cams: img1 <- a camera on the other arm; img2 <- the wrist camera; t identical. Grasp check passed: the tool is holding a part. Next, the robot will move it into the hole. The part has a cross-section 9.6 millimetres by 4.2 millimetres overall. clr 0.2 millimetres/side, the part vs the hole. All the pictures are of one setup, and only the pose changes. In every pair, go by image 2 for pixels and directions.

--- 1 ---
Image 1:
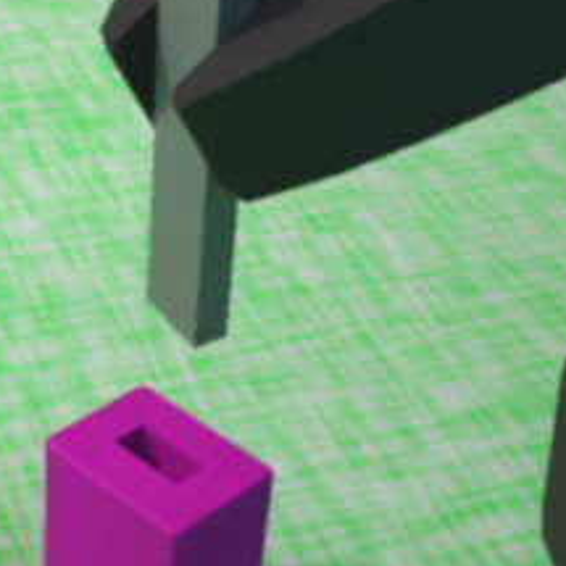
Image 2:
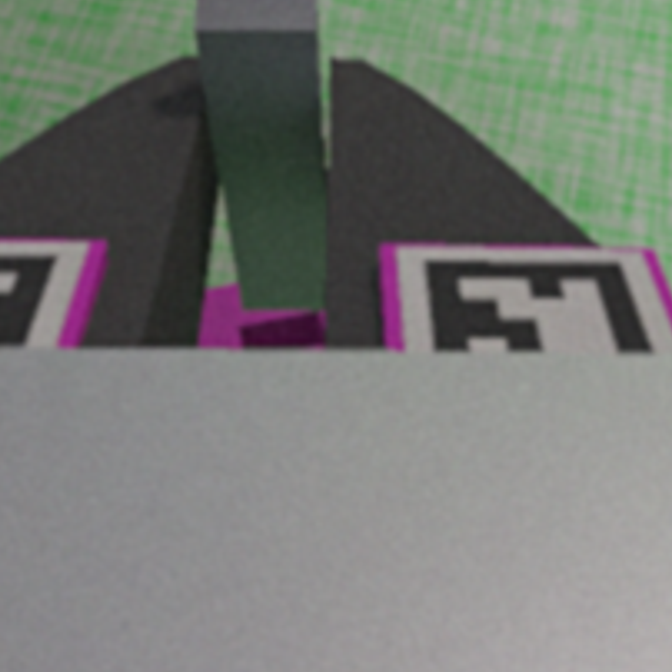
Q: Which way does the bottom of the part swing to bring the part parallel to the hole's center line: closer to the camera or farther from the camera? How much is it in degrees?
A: Farther, 3°

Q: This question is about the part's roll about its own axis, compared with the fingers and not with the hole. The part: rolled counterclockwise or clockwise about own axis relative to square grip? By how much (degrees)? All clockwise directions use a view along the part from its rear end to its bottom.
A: 0°

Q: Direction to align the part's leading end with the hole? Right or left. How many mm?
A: Left, 1 mm

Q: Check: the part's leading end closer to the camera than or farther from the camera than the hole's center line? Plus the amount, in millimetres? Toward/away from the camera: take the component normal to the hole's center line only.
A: Closer, 3 mm

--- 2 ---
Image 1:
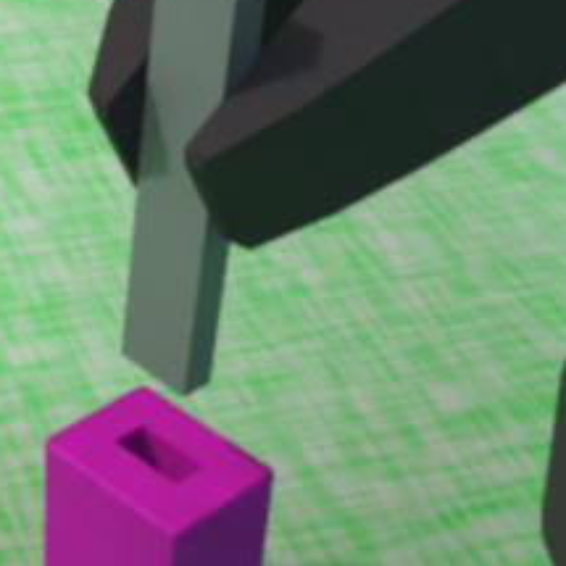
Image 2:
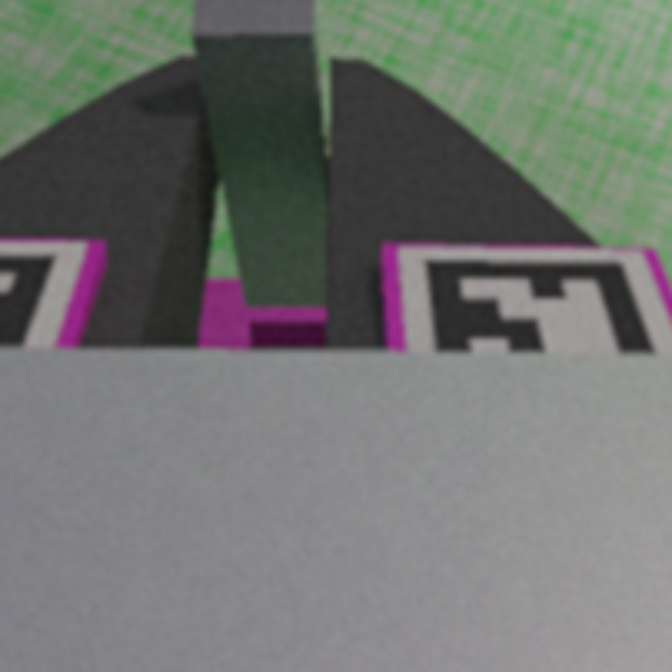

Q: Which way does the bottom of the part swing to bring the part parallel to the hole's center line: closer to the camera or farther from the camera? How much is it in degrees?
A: 0°

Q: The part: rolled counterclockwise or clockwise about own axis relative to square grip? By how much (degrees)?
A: 0°

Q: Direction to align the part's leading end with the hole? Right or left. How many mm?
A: 0 mm

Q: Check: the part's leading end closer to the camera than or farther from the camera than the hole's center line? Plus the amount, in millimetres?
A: 0 mm

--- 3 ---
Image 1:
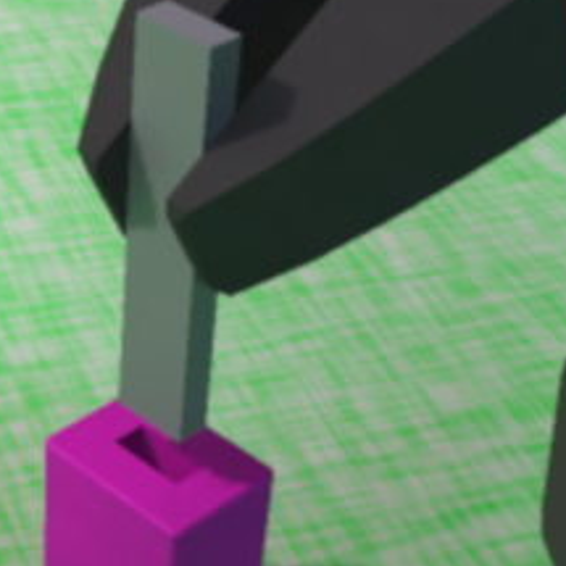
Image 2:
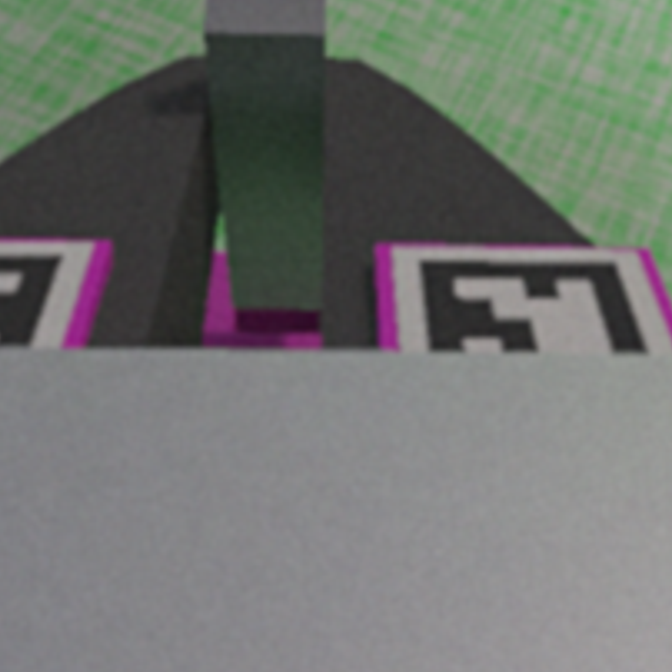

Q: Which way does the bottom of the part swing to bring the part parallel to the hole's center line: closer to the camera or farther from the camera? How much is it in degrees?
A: 0°

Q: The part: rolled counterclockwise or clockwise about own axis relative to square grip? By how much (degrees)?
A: 0°

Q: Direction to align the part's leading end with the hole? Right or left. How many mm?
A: 0 mm

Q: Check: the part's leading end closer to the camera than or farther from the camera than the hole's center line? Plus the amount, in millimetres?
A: 0 mm

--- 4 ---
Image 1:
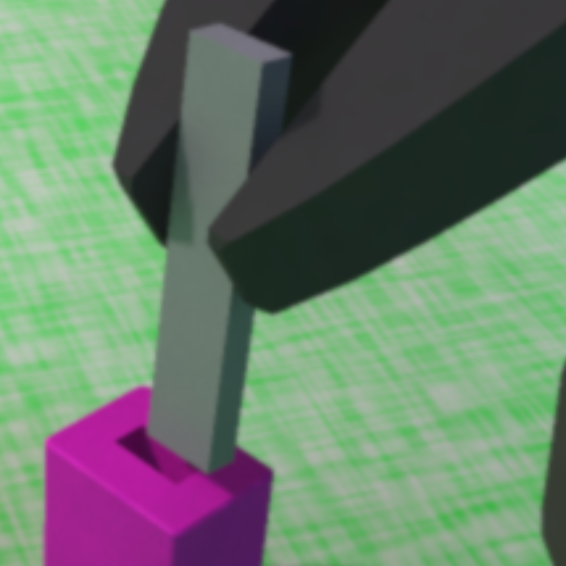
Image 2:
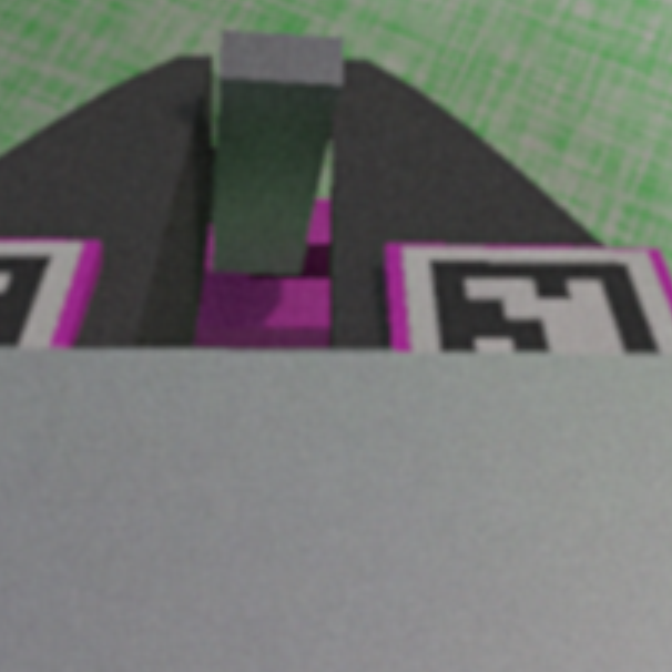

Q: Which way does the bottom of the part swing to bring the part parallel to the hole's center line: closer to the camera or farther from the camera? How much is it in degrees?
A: Closer, 6°

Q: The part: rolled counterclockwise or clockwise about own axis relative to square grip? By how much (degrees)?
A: 0°

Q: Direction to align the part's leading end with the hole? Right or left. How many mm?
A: Right, 4 mm

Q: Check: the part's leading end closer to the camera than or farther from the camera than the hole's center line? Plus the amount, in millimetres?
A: Closer, 1 mm
